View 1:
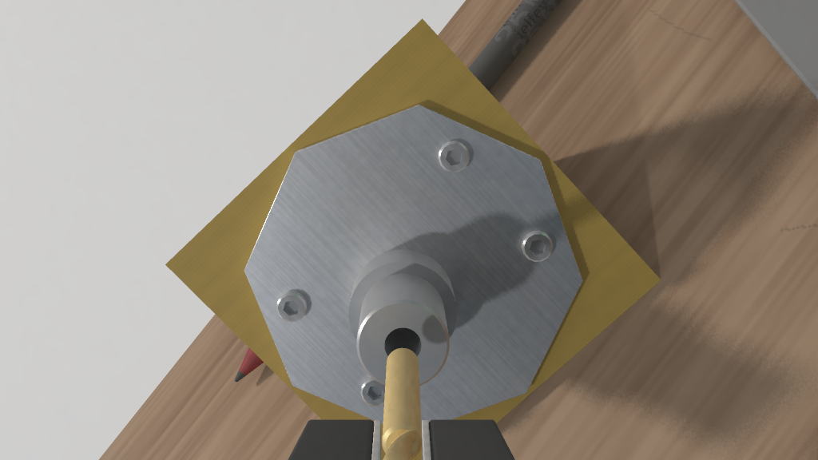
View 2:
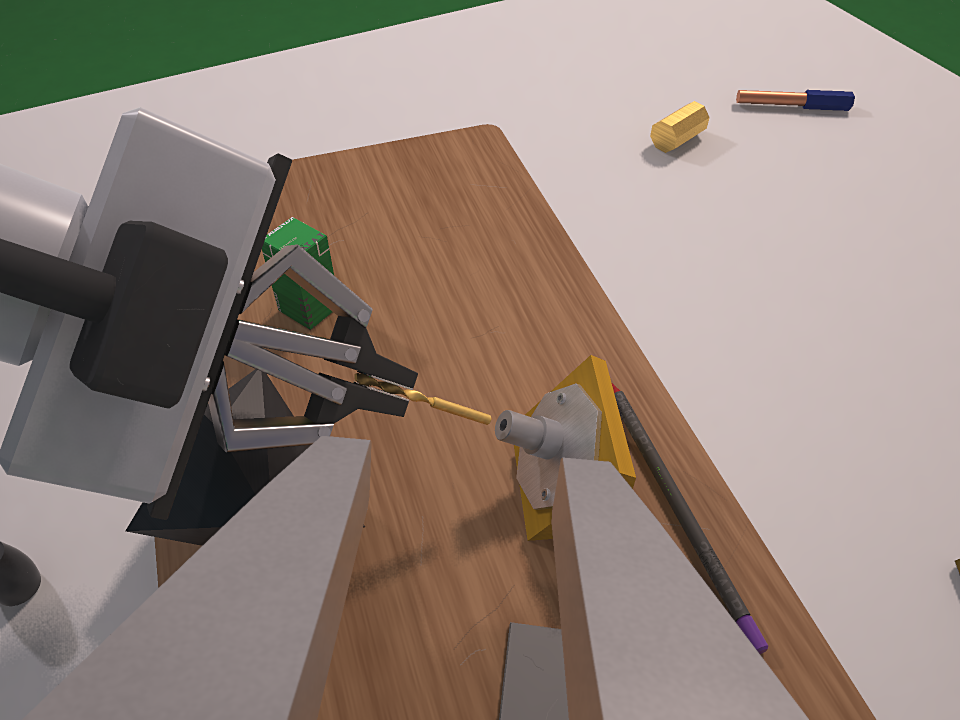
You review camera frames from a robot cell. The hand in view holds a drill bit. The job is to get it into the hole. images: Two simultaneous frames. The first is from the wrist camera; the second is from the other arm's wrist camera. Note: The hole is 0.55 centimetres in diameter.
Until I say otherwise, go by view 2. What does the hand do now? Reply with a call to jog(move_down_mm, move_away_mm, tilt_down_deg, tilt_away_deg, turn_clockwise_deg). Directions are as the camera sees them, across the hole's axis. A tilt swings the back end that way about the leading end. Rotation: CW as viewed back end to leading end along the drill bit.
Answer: jog(0.1, 0.0, 0, 0, 0)
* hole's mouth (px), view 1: [402, 345]
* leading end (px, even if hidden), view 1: [402, 362]
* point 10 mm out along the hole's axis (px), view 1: [403, 367]
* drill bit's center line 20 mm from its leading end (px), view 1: [402, 416]
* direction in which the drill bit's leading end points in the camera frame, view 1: [0.00, -0.19, 0.98]
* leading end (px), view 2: [489, 420]
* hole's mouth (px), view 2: [503, 424]
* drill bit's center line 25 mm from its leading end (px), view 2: [439, 403]
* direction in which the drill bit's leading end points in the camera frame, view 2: [0.82, 0.30, 0.48]
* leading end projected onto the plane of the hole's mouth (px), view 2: [503, 424]
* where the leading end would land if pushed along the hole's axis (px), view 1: [402, 345]
